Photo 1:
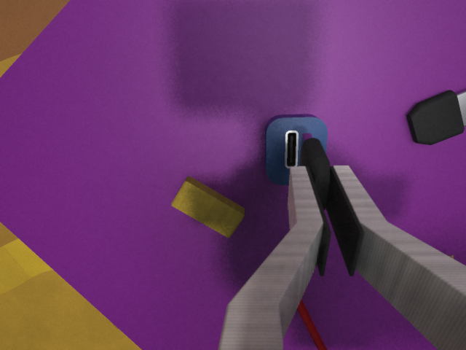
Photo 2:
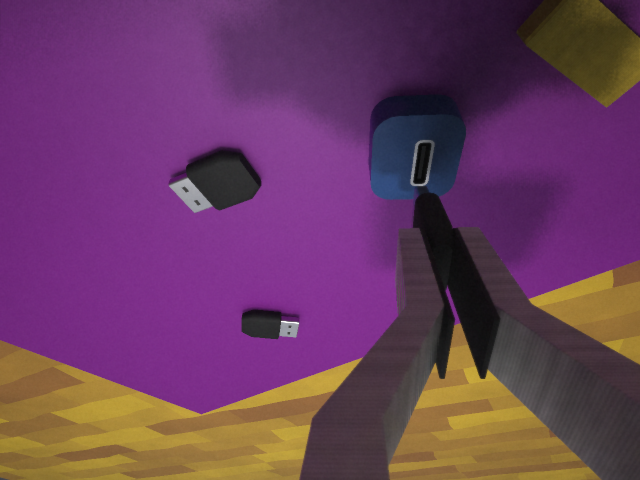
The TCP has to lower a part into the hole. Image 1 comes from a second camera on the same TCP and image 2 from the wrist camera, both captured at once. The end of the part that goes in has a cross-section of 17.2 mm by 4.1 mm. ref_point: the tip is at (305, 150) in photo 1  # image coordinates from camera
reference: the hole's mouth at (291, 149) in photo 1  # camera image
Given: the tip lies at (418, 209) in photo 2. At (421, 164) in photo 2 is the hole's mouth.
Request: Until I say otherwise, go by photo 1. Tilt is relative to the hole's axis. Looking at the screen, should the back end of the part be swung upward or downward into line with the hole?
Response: upward
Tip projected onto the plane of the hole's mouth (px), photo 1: (298, 141)
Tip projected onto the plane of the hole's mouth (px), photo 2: (411, 173)
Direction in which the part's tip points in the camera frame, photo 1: [0.04, -0.54, 0.84]
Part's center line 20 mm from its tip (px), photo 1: (313, 175)

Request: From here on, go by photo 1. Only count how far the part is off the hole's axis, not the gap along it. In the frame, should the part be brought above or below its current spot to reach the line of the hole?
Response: Below
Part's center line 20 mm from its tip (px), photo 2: (430, 244)
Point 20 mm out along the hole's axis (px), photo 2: (431, 203)
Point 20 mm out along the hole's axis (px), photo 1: (297, 160)
